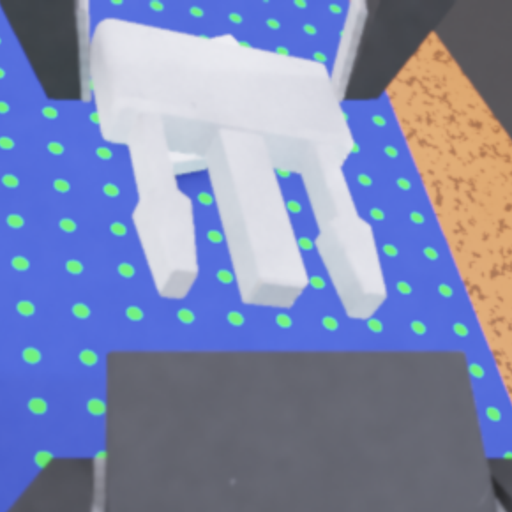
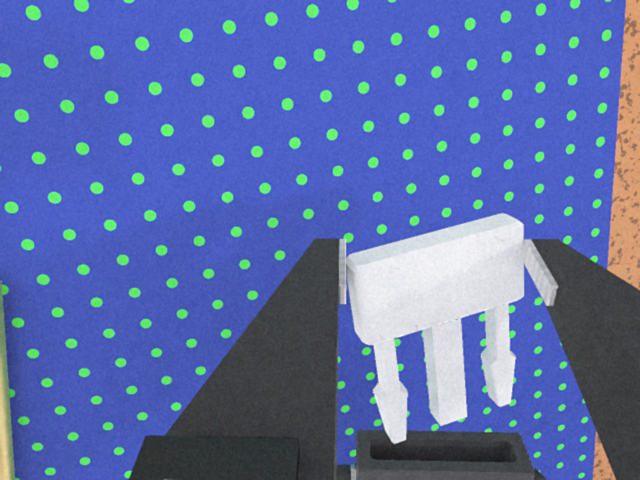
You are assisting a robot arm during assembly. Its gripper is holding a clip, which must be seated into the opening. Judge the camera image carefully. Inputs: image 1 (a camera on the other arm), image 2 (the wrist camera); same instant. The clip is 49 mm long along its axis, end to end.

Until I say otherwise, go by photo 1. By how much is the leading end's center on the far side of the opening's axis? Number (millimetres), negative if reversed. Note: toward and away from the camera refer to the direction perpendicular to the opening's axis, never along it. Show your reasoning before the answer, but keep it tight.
Photo 1: leading end at [276, 295], opening at [278, 377]
Photo 2: leading end at [448, 415], opening at [441, 450]
Let g be the gap along the axis, d the offset away from photo 1's camera, and s the offset to the right in photo 1
s ≈ 0.6 mm
In photo 1 it looks 11.1 mm out along the axis: 0.86 g - 0.51 d = 11.1
In photo 2 it looks 8.4 mm out along the axis: 0.68 g + 0.73 d + 0.04 s = 8.4
Solving: g = 12.7 mm, d = -0.4 mm
Final answer: -0.4

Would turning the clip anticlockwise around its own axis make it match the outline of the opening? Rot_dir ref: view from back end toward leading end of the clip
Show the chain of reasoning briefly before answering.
Across its leading end, its midline runs from [165, 282] to [378, 306]
Matched to the opening, that would run from [157, 308] to [392, 281]
So it's rolled about 19° anticlockwise
Final answer: no

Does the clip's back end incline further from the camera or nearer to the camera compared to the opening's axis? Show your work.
Leading end at [276, 295]
30 mm back along its center line: [232, 142]
If it were straight, that would be at [261, 132]
The difference has a component of 4.6 px further from the camera
At about 4.8 px/mm, that's 4.6 / 4.8 = 1.0 mm
Its back end leans asin(1.0 / 30) = 2° that way, so its leading end points nearer to the camera
Final answer: further

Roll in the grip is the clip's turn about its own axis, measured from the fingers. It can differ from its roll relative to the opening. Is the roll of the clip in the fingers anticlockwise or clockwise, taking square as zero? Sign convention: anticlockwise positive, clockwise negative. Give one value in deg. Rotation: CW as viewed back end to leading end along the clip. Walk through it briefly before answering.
Across its leading end, its midline runs from [165, 282] to [378, 306]
Square in the fingers, that would run from [157, 308] to [392, 282]
So it's rolled about 19° anticlockwise
Final answer: 19

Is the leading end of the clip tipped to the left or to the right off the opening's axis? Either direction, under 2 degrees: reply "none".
right

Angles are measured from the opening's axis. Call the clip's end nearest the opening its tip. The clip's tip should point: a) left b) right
a
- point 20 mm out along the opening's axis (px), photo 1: [267, 254]
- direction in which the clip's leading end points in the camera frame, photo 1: [0.14, 0.84, -0.52]
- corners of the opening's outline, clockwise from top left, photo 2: [369, 438], [511, 441], [518, 462], [370, 459]
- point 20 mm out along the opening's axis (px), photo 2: [448, 392]
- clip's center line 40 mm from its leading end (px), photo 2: [437, 275]
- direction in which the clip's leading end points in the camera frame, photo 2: [0.15, 0.91, 0.39]
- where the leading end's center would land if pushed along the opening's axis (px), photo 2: [444, 451]
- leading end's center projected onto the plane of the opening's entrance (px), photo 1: [283, 375]

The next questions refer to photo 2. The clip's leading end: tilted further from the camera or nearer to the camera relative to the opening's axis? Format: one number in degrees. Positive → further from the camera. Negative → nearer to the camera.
-1

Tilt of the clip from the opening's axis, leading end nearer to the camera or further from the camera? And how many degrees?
nearer, 1 degree

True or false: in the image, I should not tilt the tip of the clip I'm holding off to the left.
False

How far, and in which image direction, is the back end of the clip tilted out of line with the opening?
9° to the left
